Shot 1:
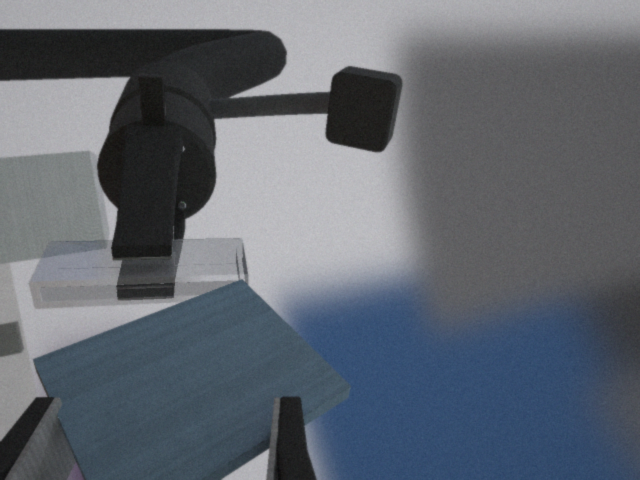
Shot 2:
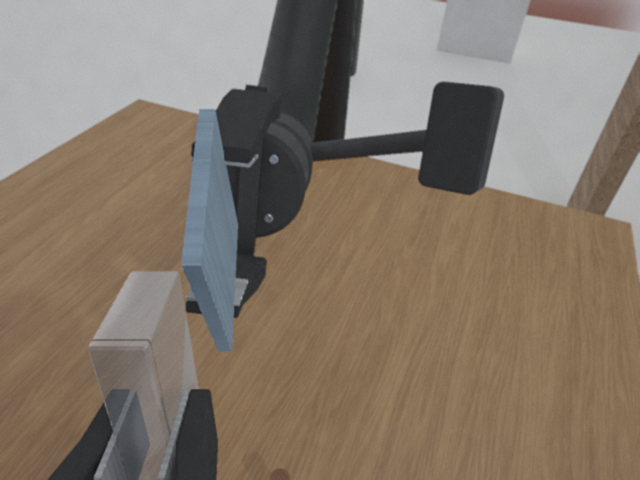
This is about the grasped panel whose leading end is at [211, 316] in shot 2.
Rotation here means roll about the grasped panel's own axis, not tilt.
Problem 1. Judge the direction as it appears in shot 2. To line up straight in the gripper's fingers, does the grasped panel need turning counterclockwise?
no
